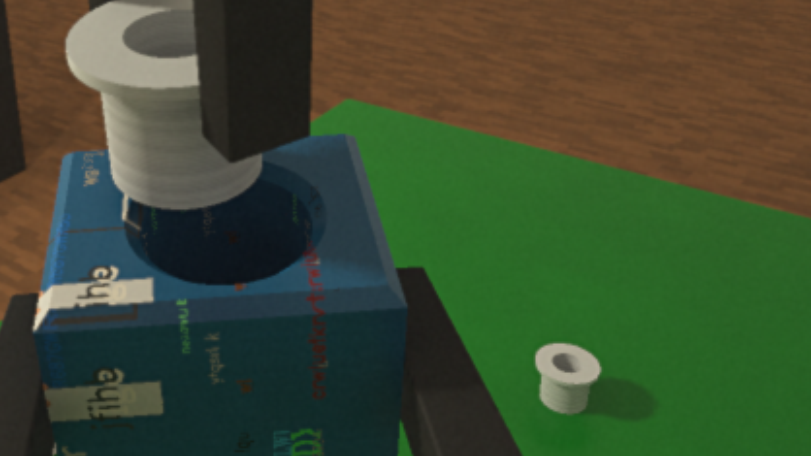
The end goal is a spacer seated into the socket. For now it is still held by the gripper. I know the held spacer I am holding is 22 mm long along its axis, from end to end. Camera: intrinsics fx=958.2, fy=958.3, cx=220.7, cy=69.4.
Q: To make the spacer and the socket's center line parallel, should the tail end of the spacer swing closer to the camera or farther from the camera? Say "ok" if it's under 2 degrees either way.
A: ok

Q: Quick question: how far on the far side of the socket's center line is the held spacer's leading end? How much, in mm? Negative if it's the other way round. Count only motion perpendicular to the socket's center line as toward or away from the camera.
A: 9.5

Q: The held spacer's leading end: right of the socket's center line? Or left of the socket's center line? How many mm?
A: Left, 5.0 mm

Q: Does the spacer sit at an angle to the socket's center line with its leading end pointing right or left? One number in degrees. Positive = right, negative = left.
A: 0

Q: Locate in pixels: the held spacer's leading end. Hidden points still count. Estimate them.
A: (187, 163)

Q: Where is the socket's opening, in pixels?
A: (225, 215)

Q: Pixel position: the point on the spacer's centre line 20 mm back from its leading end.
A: (177, 43)

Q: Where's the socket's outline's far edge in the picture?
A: (220, 165)

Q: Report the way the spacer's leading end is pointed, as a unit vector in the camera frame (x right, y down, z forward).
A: [0.05, 0.87, 0.48]

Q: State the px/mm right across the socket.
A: 7.1

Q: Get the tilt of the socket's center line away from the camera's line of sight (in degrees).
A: 52 degrees

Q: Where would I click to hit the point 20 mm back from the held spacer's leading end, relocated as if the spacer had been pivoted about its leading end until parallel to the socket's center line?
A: (177, 44)

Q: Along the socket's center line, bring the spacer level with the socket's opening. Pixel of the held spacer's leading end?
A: (188, 178)

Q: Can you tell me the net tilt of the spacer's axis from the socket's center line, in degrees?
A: 1 degree
